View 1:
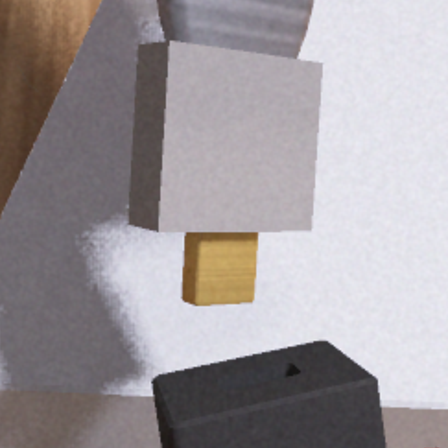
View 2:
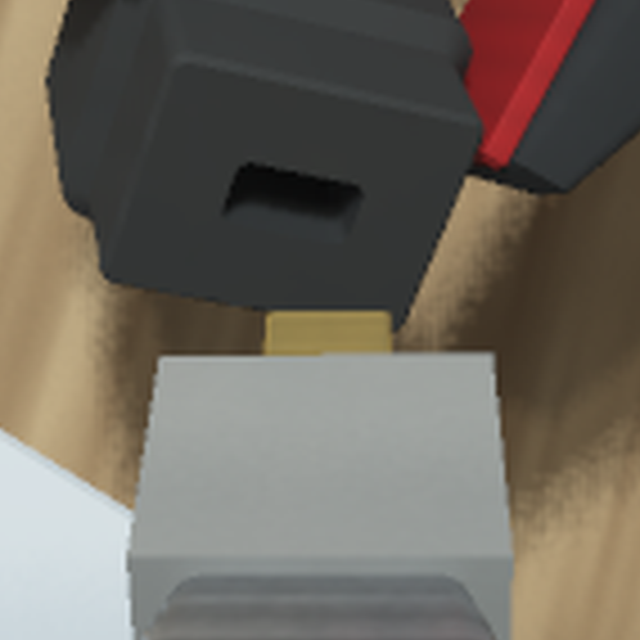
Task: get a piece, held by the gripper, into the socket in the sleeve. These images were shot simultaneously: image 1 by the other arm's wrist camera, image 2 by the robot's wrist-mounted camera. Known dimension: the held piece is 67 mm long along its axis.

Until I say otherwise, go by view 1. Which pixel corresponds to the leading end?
[217, 301]
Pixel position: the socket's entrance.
[258, 376]
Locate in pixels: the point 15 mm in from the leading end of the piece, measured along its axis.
[228, 139]
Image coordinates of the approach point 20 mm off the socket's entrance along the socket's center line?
[226, 155]
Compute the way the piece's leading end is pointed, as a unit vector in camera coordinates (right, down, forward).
[-0.07, 1.00, 0.04]
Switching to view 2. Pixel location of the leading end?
[329, 333]
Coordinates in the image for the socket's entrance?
[293, 204]
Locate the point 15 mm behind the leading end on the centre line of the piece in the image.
[323, 504]
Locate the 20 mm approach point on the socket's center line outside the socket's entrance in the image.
[366, 429]
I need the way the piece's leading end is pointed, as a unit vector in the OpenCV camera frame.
[0.05, -0.46, 0.88]
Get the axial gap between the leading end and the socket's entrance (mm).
6.5 mm
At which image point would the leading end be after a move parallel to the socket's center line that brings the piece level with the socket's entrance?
[307, 266]
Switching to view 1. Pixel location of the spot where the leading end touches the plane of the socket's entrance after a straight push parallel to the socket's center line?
[227, 370]
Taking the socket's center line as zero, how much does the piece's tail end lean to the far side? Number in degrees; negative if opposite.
2
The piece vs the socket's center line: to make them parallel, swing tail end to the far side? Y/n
no
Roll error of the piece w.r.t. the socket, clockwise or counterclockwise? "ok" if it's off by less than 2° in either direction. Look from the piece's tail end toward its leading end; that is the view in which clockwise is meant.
counterclockwise
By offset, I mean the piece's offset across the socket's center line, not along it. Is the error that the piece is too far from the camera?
Yes
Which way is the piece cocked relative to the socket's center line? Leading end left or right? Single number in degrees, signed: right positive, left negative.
-12
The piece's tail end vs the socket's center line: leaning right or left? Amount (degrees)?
right, 12°
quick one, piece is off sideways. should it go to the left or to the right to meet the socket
to the right
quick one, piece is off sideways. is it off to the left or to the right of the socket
to the left
